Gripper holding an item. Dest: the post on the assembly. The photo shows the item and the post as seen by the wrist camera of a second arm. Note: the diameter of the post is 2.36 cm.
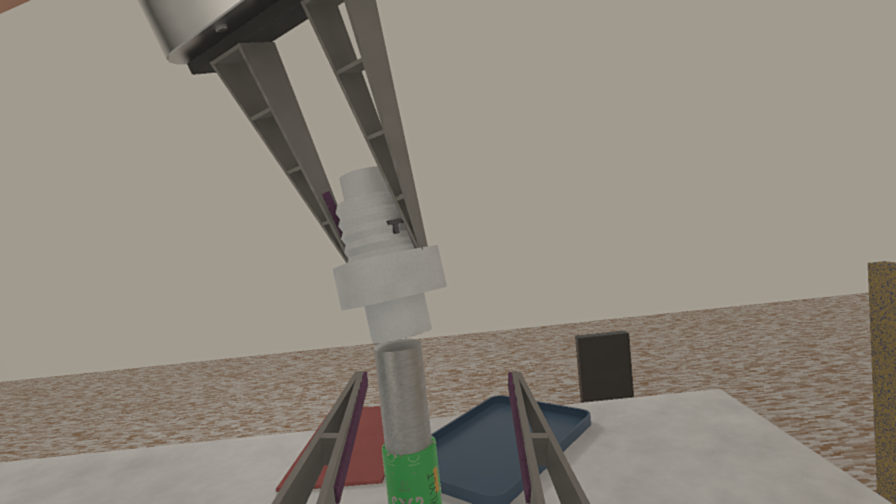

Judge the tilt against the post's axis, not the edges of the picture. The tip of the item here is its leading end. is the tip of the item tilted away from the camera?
no
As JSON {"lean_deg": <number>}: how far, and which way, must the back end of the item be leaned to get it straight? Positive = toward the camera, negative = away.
{"lean_deg": 8}
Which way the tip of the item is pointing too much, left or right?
It points too much to the right.
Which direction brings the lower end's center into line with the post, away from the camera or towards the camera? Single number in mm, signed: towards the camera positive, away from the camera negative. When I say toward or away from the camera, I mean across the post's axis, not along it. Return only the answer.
-2.4
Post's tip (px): (397, 345)
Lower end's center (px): (402, 335)
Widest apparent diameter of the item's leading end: 62 px
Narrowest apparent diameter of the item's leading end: 6 px
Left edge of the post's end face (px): (373, 348)
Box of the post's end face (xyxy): [373, 338, 420, 352]
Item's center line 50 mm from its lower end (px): (380, 237)
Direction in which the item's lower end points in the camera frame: [0.22, 0.97, -0.05]
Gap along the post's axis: 4.9 mm
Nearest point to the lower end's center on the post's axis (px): (396, 335)
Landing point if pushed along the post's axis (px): (403, 345)
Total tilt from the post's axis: 10 deg
